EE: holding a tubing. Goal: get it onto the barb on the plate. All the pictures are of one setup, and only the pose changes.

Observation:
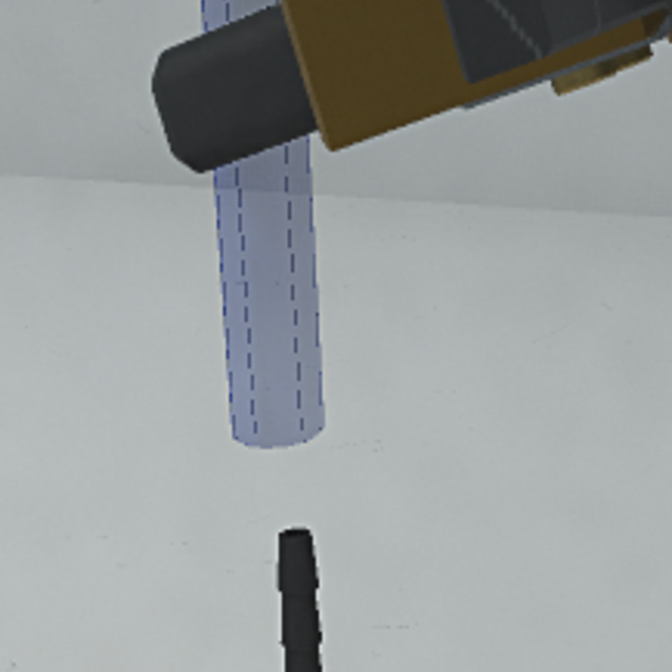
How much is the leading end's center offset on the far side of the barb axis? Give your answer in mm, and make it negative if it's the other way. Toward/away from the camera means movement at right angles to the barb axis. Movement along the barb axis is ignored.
0

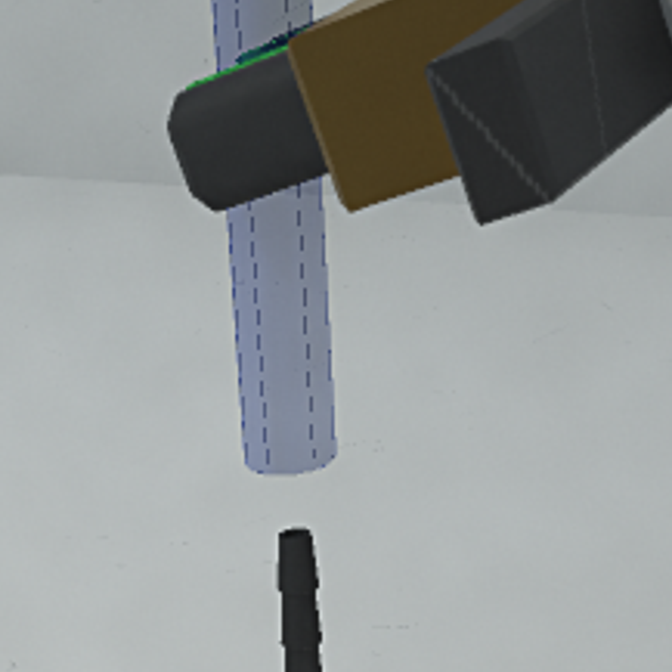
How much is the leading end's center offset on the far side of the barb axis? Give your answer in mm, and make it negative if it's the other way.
0

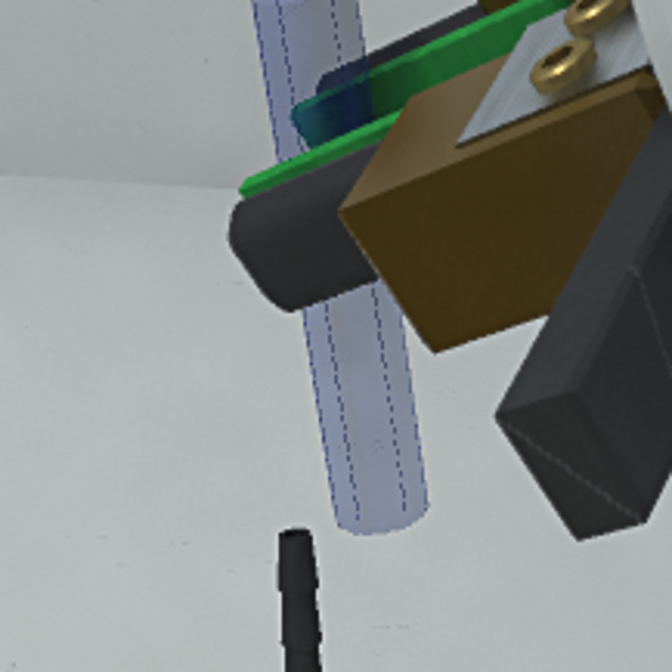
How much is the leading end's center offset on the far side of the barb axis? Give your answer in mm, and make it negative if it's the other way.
-4
